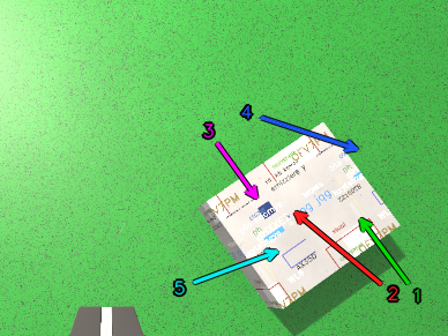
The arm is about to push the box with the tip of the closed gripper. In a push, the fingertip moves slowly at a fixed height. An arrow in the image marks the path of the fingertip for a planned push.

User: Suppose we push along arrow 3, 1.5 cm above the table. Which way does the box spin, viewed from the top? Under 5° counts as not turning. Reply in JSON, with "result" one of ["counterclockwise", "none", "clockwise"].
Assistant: {"result": "counterclockwise"}
